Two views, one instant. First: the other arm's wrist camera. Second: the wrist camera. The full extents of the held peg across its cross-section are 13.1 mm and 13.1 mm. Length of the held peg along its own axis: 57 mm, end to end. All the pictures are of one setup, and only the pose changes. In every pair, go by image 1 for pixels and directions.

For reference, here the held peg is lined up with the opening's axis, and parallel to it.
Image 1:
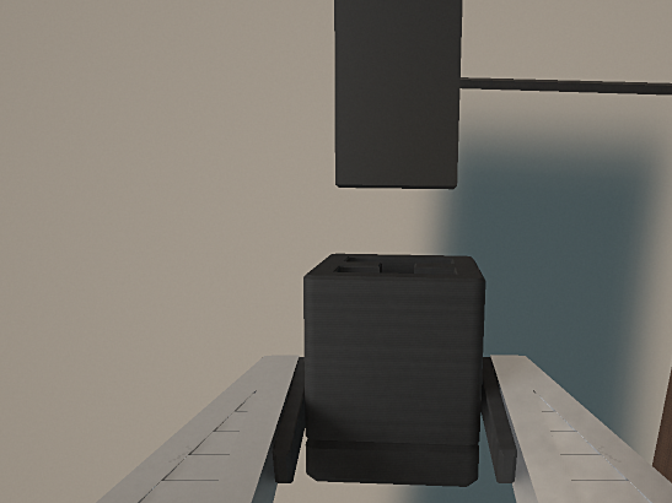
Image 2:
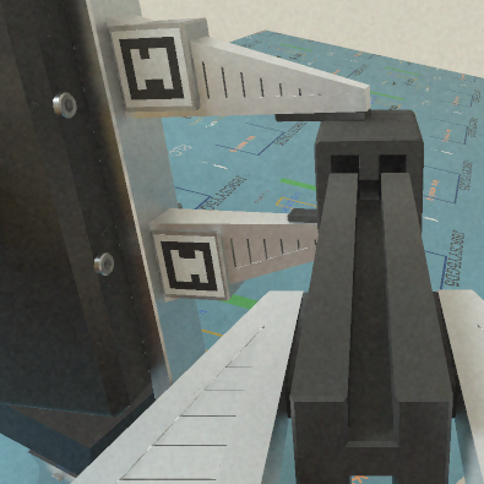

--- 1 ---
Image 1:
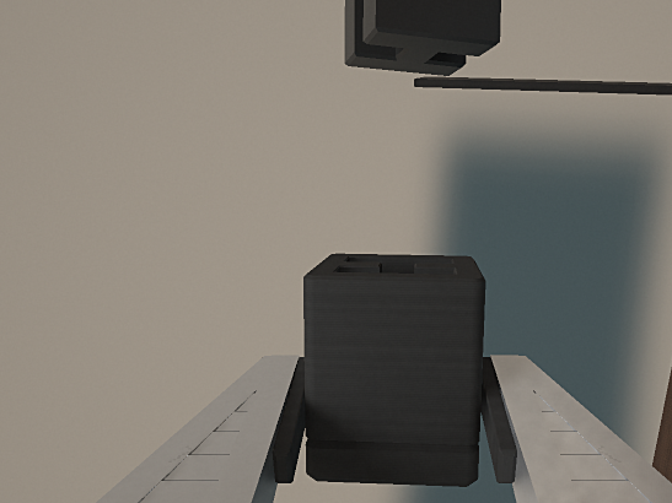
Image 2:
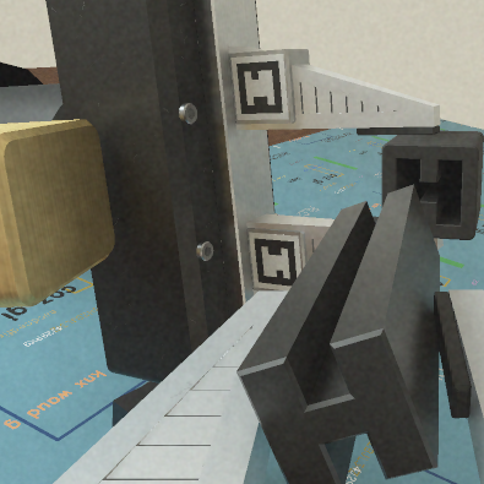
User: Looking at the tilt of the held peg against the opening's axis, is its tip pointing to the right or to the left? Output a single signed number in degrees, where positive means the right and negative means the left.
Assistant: 0
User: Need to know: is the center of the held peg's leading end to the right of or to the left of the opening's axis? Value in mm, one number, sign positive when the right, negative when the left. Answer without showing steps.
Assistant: 1.9
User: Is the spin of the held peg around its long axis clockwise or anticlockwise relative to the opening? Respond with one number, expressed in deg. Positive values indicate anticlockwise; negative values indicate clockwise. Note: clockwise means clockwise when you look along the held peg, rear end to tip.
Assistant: 21
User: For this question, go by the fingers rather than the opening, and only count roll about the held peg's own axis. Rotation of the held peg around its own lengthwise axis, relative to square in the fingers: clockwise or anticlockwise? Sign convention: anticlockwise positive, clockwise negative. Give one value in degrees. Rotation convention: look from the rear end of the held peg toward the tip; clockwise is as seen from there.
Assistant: 20
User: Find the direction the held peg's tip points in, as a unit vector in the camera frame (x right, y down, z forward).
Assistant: [-0.01, 1.00, 0.07]

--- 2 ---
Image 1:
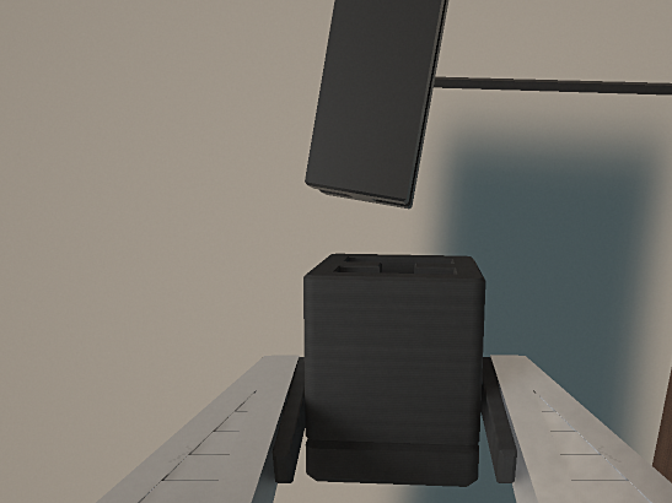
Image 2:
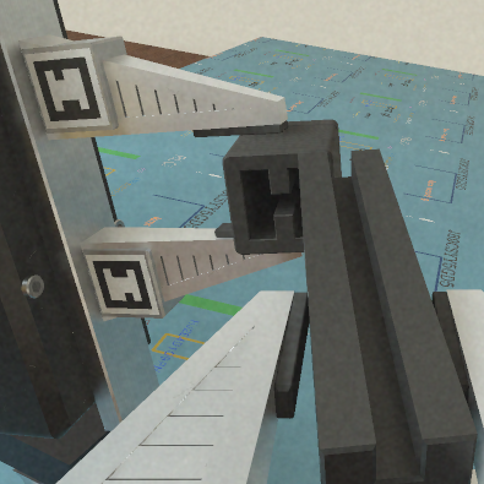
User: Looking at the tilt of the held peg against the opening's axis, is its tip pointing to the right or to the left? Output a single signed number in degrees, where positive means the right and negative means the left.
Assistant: -10
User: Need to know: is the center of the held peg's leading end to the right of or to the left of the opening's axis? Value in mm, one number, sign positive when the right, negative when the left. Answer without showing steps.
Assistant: -4.7
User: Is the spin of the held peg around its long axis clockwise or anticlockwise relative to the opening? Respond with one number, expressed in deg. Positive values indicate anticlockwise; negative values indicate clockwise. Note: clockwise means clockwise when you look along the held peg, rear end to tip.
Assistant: -2
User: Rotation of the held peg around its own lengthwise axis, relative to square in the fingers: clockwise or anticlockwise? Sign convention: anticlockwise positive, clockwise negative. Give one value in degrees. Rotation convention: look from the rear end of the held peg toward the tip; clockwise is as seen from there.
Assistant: -1
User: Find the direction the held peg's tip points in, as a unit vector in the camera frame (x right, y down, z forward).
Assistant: [-0.17, 0.98, 0.07]

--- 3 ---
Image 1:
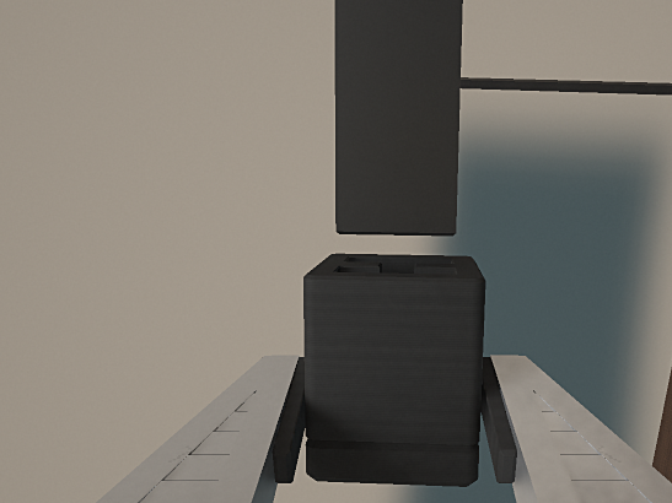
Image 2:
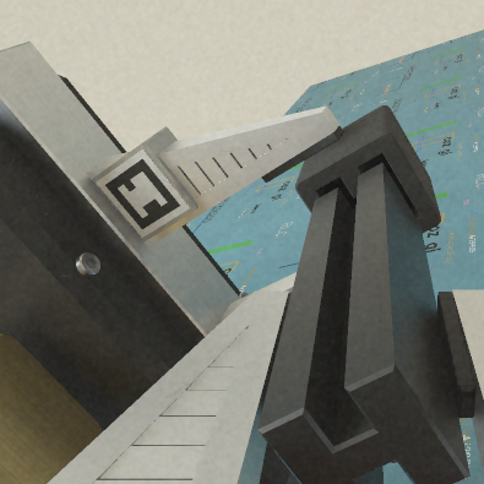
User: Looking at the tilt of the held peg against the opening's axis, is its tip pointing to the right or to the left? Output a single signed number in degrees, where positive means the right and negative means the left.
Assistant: 0
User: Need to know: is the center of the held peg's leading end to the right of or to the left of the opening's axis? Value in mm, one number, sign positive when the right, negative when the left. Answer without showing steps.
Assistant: 0.0
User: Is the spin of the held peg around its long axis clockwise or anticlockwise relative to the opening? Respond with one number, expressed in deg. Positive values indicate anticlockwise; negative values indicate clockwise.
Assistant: 0
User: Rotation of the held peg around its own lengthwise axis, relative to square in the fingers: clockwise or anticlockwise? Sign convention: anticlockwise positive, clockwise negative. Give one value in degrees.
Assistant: 30
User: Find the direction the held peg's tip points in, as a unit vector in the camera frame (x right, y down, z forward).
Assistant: [-0.01, 0.98, 0.17]

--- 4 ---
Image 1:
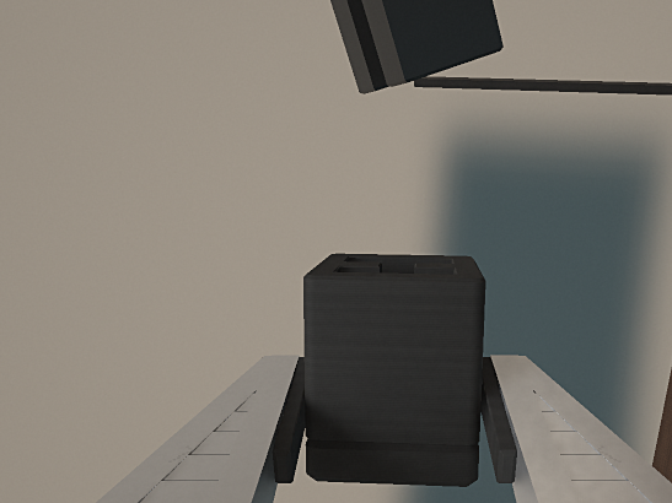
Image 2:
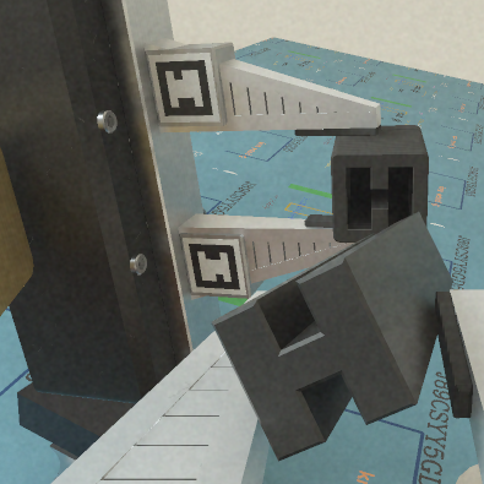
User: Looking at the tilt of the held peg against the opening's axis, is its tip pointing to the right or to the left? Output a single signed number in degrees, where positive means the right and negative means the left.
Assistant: 18
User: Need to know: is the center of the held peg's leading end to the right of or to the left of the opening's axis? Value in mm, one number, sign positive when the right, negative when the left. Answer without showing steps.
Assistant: 3.3
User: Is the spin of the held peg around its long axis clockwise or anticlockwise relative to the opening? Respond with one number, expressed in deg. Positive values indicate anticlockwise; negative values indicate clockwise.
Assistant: 28
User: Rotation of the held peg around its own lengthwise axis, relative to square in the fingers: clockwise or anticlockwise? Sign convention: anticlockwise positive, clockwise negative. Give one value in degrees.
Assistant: 26
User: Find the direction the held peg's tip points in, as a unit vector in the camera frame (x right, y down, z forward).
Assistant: [0.30, 0.90, 0.32]

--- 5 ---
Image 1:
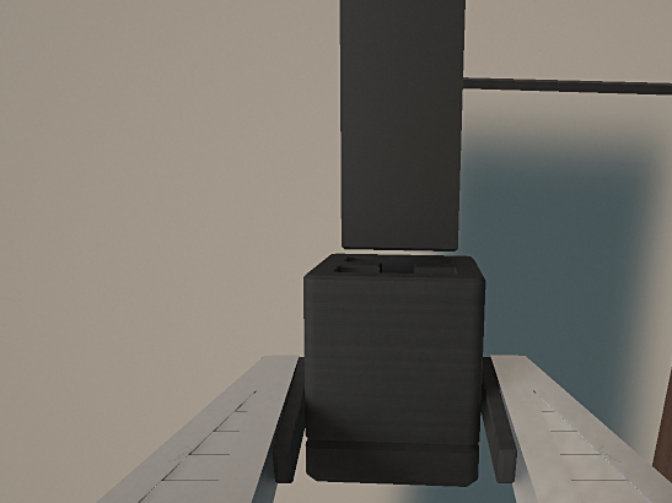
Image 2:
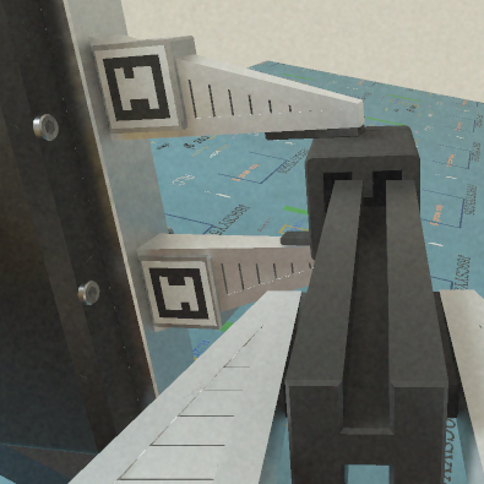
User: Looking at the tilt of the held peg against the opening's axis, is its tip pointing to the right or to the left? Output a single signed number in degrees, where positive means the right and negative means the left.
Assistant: 0
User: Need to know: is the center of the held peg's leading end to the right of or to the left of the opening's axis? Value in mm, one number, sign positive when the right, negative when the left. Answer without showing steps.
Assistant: 0.6
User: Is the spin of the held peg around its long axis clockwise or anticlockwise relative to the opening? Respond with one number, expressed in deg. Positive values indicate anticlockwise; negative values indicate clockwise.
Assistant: -1
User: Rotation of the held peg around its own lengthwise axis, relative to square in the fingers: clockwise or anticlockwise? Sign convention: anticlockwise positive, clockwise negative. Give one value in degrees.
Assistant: 0
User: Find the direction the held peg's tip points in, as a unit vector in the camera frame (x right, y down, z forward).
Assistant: [-0.01, 0.98, 0.20]
